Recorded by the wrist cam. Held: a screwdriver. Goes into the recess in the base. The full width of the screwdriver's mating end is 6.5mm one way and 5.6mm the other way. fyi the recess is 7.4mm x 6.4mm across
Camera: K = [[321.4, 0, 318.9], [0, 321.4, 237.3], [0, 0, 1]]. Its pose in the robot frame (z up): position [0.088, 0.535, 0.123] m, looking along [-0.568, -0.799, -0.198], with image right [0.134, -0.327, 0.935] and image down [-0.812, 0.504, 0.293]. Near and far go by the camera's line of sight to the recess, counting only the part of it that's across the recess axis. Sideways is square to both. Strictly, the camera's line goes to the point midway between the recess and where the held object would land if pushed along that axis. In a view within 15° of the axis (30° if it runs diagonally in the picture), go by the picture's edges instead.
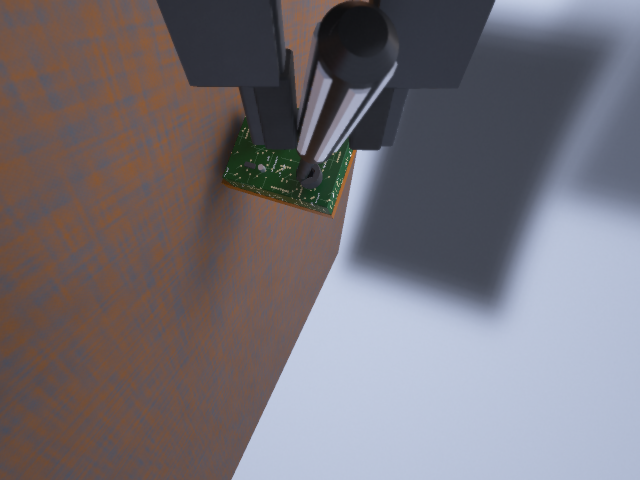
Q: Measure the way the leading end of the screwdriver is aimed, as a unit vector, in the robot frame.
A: [-0.58, -0.75, -0.33]
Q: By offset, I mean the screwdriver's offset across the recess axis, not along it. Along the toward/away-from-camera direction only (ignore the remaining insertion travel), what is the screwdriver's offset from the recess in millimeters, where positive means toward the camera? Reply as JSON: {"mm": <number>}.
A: {"mm": 4}
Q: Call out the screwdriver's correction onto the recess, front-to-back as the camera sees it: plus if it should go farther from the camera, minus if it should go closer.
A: +4 mm
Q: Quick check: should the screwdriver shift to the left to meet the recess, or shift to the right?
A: It should shift to the right.
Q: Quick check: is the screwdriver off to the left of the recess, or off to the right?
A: It's off to the left.
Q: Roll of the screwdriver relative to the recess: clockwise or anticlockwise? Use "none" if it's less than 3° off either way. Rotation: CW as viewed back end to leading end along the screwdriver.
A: Anticlockwise
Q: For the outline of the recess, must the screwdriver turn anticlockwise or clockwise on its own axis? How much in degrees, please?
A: 17.9° clockwise
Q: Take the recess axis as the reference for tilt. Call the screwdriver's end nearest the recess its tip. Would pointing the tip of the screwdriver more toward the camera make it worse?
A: No
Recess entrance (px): [308, 172]
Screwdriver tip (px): [301, 176]
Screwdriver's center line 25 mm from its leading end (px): [305, 166]
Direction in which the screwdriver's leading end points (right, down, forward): [-0.14, -0.01, 0.99]
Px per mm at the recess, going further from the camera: 1.6
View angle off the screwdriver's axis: 11.4°
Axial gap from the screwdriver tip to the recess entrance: 10 mm
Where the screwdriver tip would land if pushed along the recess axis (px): [304, 182]
